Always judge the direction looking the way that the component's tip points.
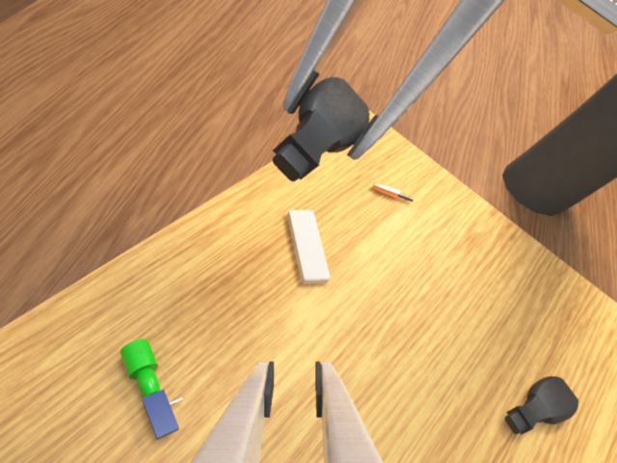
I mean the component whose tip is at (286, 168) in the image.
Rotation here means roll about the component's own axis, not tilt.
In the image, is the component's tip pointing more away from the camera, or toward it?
toward

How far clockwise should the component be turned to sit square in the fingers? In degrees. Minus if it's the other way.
15
